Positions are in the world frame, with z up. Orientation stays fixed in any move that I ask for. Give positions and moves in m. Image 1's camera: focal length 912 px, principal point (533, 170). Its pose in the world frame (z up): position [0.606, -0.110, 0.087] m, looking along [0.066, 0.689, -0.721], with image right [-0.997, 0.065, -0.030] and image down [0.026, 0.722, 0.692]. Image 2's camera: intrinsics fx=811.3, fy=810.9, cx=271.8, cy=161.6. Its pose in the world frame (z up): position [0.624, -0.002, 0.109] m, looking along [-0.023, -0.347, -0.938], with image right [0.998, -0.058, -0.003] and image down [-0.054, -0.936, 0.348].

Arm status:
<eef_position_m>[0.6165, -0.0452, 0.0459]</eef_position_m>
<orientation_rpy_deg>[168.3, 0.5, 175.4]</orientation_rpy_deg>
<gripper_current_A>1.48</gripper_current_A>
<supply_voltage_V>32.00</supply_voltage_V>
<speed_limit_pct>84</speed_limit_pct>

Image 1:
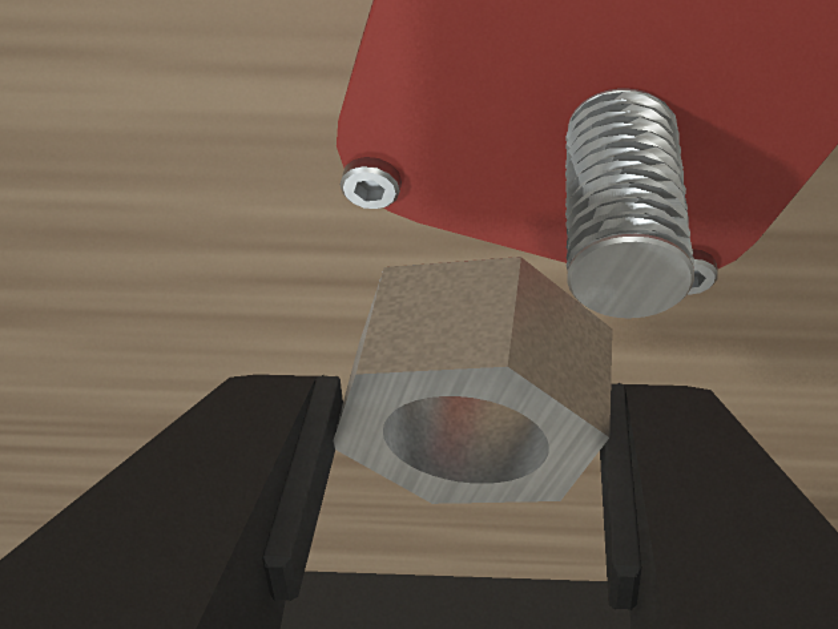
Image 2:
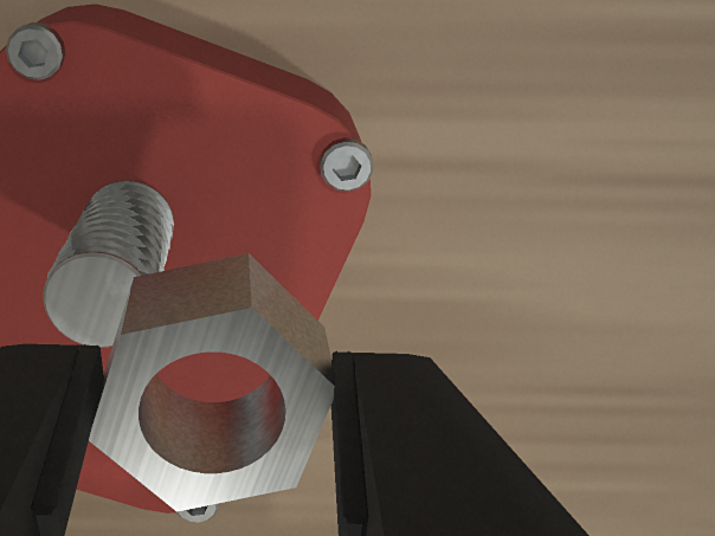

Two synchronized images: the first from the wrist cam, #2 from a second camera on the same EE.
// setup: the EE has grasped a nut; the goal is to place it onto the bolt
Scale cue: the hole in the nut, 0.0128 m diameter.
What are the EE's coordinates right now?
[0.6165, -0.0452, 0.0459]
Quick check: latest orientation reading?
[168.3, 0.5, 175.4]
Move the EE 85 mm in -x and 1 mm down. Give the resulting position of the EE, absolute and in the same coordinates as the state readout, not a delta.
[0.5315, -0.0452, 0.0449]
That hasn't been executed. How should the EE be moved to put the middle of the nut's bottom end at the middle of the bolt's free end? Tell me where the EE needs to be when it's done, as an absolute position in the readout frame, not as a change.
[0.6037, -0.0433, 0.0390]
